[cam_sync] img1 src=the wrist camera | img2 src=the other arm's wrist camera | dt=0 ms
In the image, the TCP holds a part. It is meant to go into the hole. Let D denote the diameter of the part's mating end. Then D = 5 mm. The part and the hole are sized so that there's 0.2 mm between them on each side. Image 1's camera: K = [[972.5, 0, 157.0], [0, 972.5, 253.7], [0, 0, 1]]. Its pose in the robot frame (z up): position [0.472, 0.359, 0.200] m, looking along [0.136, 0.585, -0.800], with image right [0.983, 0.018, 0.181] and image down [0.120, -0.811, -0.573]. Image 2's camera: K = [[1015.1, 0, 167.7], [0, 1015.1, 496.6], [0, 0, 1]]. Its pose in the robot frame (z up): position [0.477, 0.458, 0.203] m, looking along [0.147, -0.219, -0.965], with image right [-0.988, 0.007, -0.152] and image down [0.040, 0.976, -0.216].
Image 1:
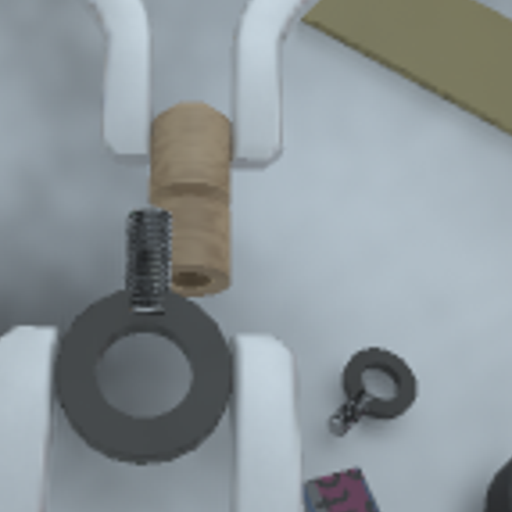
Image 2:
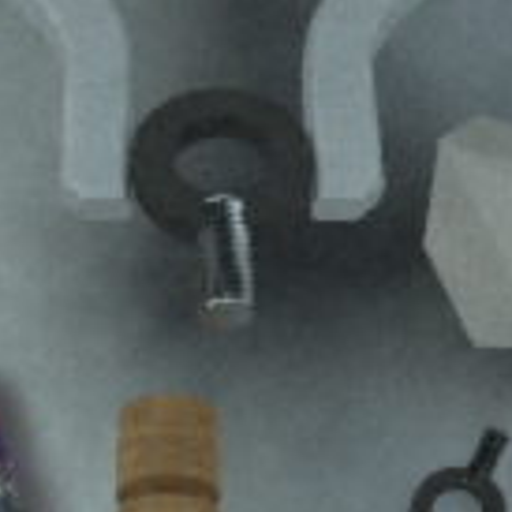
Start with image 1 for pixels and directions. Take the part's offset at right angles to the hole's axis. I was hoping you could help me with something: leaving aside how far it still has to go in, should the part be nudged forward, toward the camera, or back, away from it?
back

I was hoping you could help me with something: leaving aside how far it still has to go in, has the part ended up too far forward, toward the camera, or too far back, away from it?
forward

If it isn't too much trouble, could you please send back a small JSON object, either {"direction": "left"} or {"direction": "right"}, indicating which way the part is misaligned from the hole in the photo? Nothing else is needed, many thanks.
{"direction": "left"}

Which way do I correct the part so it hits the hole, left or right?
right
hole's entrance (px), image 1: [188, 281]
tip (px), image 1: [150, 215]
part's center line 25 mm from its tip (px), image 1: [141, 450]
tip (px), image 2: [225, 316]
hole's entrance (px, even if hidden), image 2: [168, 419]
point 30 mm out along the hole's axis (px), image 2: [168, 194]
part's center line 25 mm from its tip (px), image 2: [219, 104]
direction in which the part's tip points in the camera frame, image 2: [0.00, 0.91, -0.42]
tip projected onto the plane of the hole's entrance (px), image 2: [225, 317]
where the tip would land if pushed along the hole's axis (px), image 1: [150, 214]

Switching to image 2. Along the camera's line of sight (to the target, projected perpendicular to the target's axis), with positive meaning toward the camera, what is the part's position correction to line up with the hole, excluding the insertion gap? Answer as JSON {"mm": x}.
{"mm": -18}

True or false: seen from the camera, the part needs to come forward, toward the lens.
False
